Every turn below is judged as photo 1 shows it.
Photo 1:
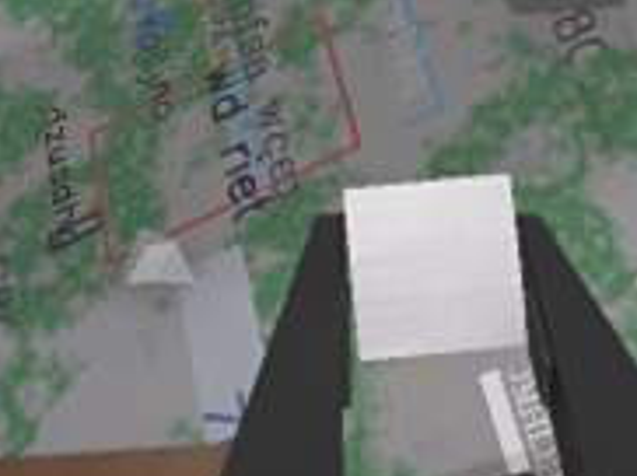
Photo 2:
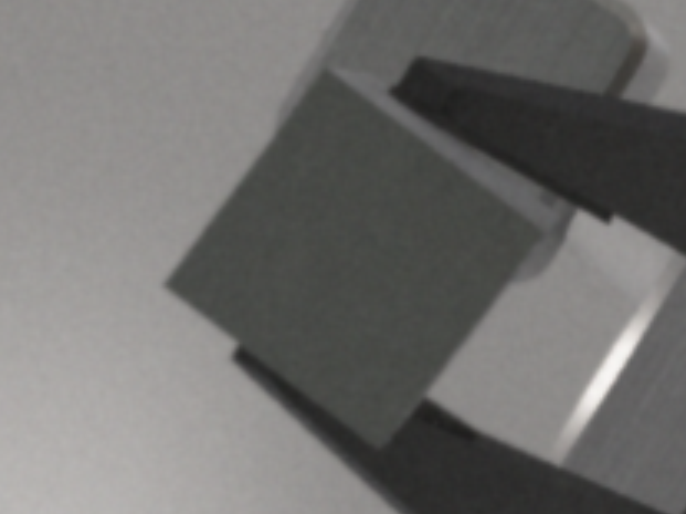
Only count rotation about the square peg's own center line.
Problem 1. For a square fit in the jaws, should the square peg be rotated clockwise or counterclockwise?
Clockwise
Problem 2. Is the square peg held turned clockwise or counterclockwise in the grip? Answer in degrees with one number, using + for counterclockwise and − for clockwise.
5
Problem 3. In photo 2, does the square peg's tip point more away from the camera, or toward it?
Toward
